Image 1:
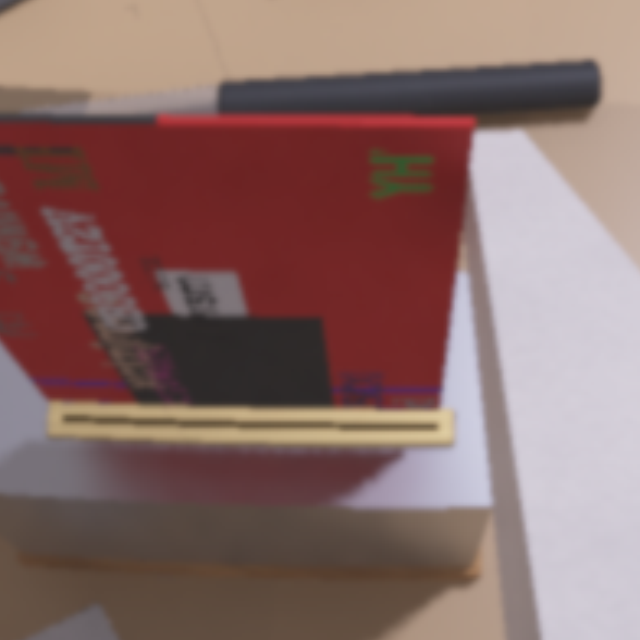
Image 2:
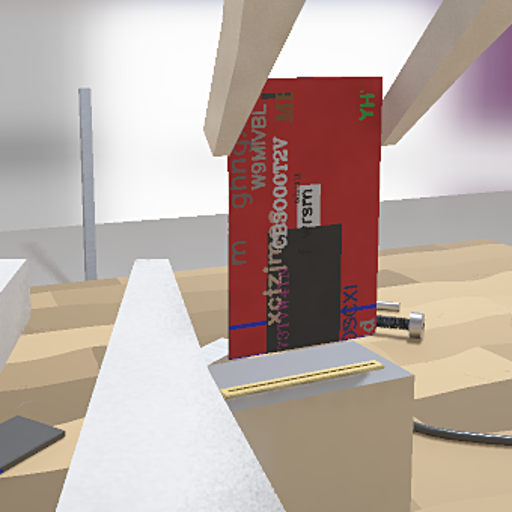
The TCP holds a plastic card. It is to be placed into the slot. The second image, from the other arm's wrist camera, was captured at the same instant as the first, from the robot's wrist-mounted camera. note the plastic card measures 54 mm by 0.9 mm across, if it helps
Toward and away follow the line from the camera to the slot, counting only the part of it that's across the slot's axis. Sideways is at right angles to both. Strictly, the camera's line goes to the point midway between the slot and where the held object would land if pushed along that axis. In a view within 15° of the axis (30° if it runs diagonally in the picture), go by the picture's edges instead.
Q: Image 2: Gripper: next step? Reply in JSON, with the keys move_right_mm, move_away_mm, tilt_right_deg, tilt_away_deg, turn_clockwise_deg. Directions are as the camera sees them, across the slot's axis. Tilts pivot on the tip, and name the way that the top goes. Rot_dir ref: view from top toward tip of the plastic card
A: {"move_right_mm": -0.1, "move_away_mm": -0.1, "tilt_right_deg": 0, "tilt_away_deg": 0, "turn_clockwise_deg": 0}
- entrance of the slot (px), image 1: (247, 424)
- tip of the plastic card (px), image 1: (241, 406)
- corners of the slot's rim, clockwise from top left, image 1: (69, 414), (431, 422), (431, 430), (69, 422)
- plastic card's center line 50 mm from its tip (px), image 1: (194, 277)
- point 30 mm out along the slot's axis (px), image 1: (224, 362)
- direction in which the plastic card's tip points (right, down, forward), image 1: [0.00, 0.53, 0.85]
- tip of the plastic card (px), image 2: (305, 346)
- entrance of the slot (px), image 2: (304, 376)
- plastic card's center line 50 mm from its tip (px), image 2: (307, 193)
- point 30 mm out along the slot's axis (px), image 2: (305, 286)
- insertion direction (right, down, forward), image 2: [0.01, 0.99, 0.15]
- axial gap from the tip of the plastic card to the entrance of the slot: 10.1 mm
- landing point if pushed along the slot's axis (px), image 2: (304, 376)
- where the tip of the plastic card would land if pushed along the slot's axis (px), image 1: (248, 424)
